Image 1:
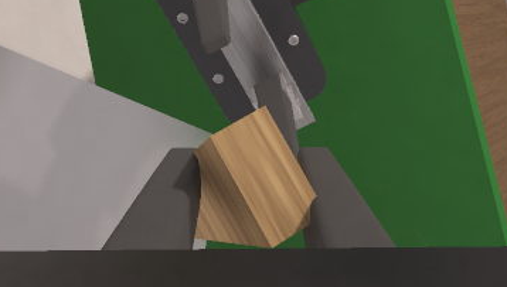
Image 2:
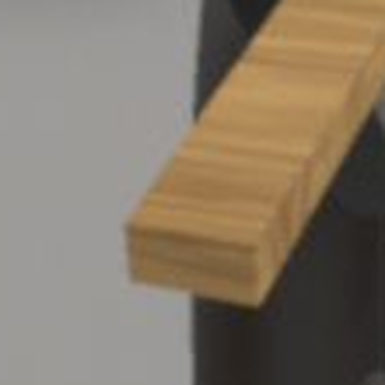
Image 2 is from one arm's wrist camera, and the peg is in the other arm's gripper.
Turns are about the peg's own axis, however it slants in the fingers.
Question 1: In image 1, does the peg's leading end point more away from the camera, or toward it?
Away
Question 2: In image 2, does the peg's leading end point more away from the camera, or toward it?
Toward
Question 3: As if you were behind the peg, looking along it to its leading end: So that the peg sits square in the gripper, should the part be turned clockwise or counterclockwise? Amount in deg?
Clockwise, 30 degrees
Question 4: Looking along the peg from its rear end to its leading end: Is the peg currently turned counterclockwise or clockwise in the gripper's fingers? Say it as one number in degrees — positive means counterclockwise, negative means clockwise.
30
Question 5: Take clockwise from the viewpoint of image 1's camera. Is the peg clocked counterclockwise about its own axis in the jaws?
Yes
